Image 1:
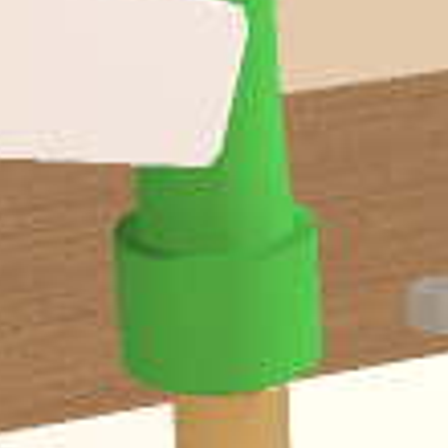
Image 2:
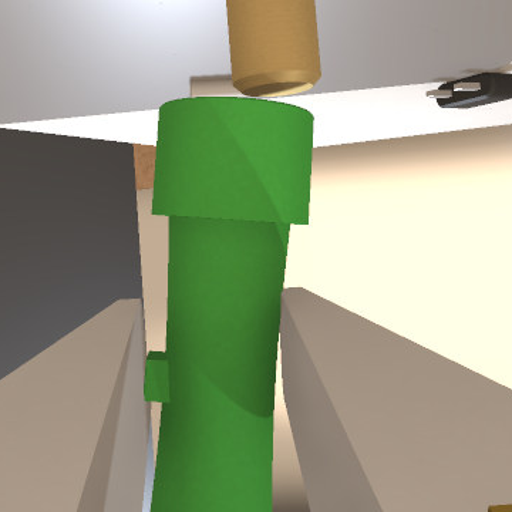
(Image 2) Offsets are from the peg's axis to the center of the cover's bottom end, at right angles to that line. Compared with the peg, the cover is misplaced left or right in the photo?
Left
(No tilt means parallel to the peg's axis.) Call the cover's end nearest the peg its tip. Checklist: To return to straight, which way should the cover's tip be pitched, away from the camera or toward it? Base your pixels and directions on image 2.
The tip should be pitched 2° toward the camera.
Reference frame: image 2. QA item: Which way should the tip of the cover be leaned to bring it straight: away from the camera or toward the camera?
The tip should be leaned 2° toward the camera.
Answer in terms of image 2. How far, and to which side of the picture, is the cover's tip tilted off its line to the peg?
8° to the right
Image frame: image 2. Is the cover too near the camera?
Yes
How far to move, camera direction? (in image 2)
1.5 mm away from the camera.
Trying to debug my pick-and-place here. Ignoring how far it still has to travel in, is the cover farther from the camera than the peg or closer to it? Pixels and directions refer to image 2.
Closer
